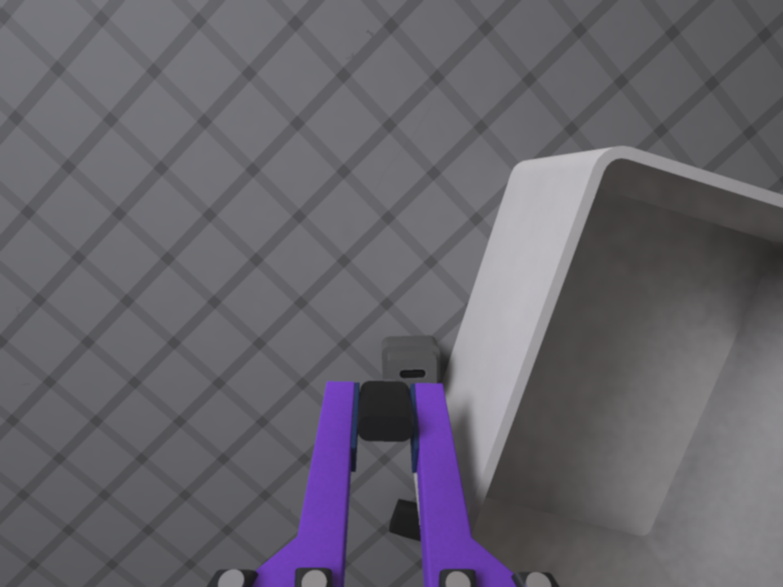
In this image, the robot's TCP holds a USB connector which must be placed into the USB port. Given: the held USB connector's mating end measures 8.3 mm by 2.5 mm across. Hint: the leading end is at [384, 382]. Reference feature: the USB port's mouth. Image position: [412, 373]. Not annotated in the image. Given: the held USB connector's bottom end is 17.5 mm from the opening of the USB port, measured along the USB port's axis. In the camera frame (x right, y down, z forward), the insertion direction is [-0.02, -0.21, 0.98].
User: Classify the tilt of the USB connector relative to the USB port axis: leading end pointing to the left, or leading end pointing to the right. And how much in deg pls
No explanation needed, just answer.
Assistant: 0°
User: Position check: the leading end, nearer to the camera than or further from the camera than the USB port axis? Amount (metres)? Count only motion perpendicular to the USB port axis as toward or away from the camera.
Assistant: Nearer, 0.0048 m
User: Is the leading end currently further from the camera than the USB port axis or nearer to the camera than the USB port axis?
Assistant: Nearer
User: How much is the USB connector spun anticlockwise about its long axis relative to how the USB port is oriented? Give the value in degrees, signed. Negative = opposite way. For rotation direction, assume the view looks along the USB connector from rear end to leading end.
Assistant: -3
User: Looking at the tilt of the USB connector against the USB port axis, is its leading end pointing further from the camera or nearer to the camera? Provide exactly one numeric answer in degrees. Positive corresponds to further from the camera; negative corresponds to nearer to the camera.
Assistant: 1
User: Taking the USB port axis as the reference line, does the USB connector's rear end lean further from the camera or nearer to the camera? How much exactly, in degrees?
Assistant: Nearer, 1°
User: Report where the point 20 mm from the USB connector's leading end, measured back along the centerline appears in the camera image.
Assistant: [385, 410]
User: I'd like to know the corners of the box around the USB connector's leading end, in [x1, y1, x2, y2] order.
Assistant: [370, 378, 398, 387]
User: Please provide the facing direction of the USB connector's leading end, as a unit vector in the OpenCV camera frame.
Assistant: [-0.02, -0.19, 0.98]
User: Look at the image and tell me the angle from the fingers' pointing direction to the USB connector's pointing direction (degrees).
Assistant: 24°
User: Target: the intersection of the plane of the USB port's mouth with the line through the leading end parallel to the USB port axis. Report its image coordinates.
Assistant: [384, 362]
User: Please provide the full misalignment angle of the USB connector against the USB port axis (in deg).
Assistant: 1°
